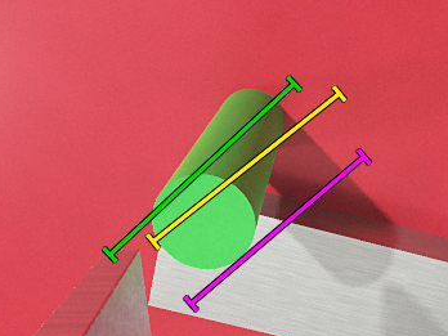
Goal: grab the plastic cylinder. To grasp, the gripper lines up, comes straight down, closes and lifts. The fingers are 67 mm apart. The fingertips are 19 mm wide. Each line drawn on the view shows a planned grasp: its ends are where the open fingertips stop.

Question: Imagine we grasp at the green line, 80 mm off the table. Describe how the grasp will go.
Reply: It's held firmly, and lifts cleanly.
